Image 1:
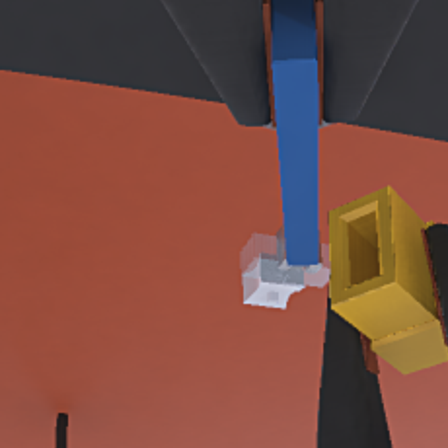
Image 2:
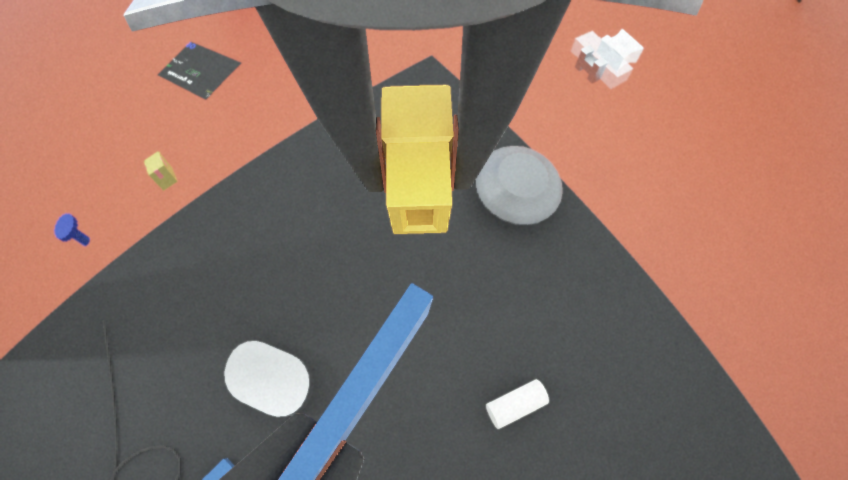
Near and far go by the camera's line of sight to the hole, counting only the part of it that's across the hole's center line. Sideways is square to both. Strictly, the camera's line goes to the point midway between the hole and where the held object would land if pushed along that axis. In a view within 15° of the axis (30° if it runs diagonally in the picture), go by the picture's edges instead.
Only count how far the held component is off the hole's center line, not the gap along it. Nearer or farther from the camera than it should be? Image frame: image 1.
nearer

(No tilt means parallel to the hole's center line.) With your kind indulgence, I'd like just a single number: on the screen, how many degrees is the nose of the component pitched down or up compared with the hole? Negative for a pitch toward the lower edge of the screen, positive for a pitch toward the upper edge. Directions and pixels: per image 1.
-20.3°

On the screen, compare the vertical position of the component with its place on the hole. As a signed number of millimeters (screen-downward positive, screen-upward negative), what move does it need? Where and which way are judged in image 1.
-7 mm

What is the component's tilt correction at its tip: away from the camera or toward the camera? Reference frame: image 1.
The tip needs 29.2° toward the camera.

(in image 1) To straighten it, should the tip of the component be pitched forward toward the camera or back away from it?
The tip should be pitched forward toward the camera.
